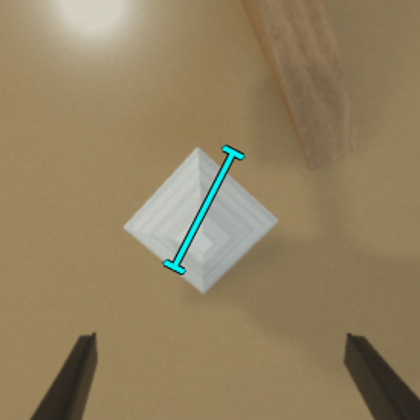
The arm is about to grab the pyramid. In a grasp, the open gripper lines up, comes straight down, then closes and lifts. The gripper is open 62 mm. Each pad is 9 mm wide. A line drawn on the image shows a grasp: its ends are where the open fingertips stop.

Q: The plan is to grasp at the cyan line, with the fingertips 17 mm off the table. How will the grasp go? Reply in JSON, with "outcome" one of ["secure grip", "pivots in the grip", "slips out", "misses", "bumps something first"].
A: {"outcome": "slips out"}
